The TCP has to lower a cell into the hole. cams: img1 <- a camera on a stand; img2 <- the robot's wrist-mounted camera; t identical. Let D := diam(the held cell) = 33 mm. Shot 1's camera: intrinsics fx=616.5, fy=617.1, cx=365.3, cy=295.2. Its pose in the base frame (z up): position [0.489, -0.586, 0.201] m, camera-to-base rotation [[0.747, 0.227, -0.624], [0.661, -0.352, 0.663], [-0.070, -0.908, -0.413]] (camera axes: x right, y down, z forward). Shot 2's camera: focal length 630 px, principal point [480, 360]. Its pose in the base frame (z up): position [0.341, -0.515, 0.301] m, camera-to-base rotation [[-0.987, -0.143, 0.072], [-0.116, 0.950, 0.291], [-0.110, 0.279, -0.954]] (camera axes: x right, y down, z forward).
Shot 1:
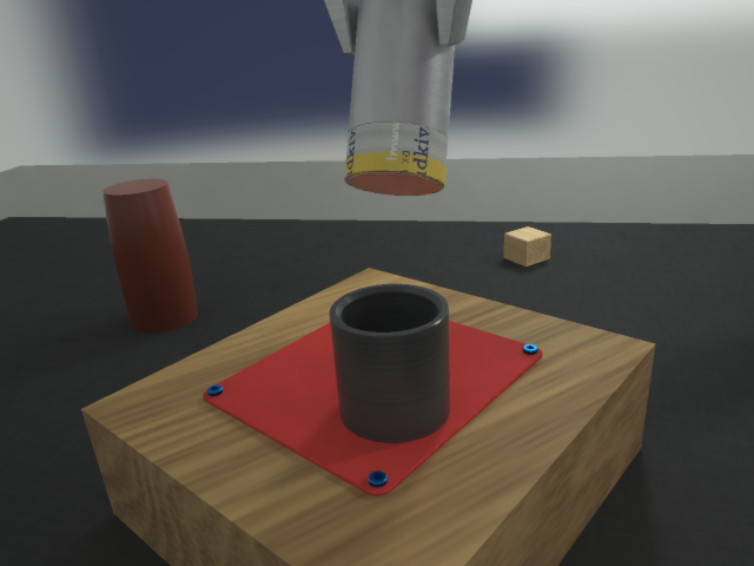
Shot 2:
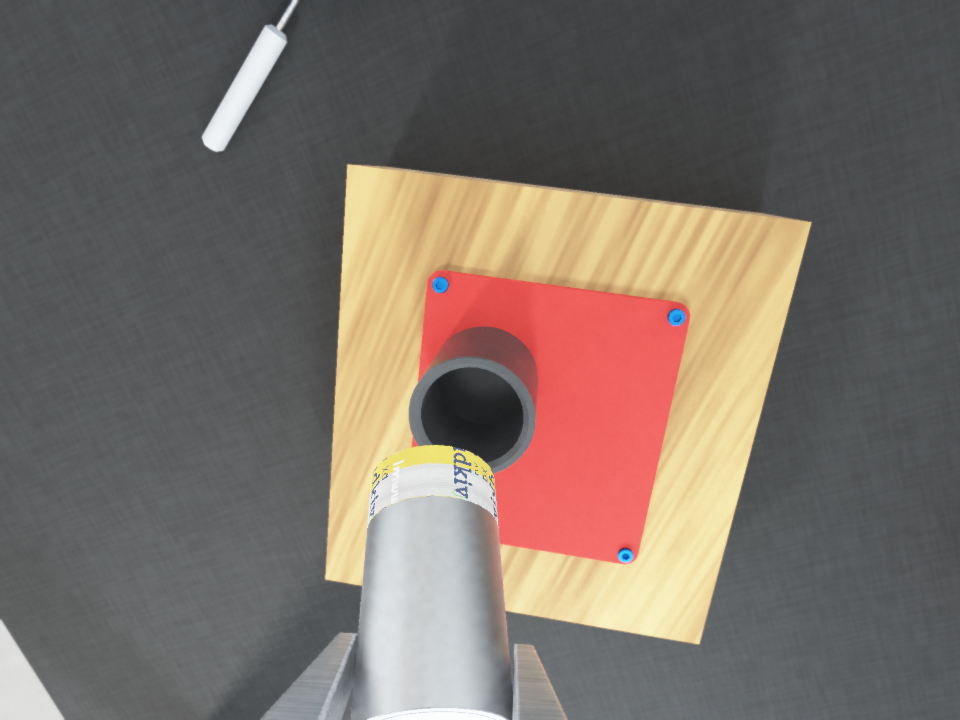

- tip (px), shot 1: [394, 184]
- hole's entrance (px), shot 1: [388, 307]
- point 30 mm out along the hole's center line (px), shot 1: [383, 228]
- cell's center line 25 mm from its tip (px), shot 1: [400, 110]
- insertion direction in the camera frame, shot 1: [0.07, 0.91, 0.41]
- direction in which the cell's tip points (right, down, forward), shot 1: [-0.08, 1.00, -0.06]
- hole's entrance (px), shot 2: [471, 418]
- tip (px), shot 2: [433, 482]
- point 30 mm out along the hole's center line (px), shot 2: [458, 456]
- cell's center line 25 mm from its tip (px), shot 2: [433, 569]
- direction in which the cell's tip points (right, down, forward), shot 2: [-0.05, -0.69, 0.72]
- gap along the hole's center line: 45.3 mm
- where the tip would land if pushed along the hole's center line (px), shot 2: [457, 420]
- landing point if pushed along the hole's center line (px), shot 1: [400, 308]
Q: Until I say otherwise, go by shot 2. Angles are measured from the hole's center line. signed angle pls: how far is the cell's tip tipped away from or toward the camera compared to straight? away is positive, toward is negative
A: -24°
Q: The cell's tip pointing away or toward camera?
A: toward
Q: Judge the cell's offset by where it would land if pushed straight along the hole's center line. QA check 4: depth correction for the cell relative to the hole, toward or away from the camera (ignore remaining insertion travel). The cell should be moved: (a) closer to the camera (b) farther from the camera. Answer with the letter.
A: a
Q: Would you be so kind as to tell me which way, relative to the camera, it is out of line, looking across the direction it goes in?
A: Away from the camera
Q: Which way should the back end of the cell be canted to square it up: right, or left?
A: It should be canted left.
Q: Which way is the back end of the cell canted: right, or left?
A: It's canted right.
